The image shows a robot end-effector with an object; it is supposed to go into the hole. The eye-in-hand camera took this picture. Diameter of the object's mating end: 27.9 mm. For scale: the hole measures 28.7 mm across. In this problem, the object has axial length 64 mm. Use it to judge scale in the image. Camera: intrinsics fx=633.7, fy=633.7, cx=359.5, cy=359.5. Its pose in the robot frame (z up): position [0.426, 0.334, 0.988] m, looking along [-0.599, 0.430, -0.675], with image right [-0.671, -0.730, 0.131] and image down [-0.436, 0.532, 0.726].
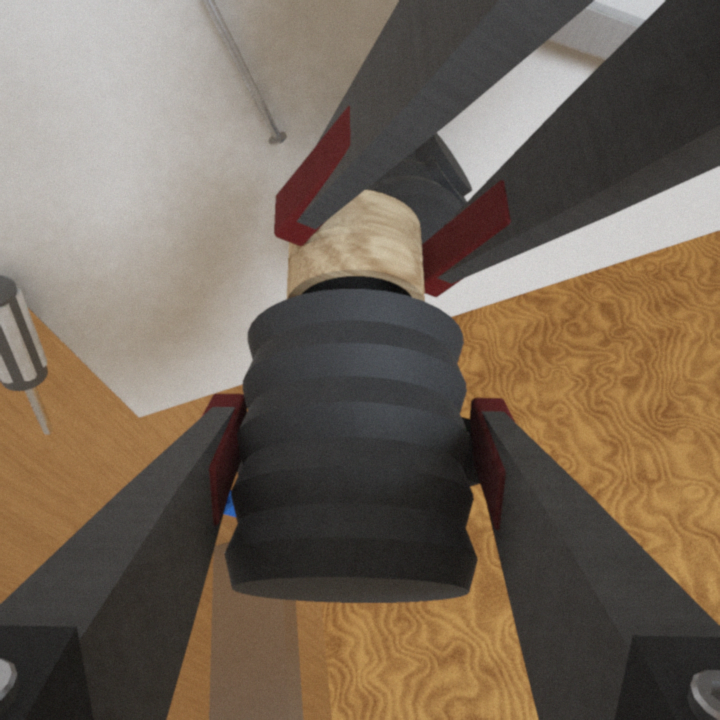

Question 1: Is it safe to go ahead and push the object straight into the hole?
Yes. It's lined up and straight, so push it straight in.
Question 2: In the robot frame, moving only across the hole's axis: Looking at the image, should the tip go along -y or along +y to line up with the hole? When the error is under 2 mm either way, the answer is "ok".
ok
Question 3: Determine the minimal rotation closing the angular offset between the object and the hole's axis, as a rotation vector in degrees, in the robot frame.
[1, -1, 0]
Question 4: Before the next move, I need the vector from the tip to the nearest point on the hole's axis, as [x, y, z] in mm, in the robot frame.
[0.2, 0.0, 0.0]
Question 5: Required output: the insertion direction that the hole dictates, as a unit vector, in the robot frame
[0.14, -0.29, -0.95]
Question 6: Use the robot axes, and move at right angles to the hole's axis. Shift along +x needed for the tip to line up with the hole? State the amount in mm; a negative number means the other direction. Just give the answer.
0
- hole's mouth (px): (355, 308)
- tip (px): (356, 313)
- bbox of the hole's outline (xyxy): [296, 275, 414, 336]
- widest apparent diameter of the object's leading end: 94 px
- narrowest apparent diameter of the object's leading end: 47 px
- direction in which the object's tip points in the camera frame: [0.01, -0.90, 0.44]
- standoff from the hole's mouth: 1 mm
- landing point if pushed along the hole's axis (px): (356, 308)
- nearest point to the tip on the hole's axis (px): (355, 313)
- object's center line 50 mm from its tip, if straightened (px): (357, 522)
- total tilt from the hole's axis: 1 deg
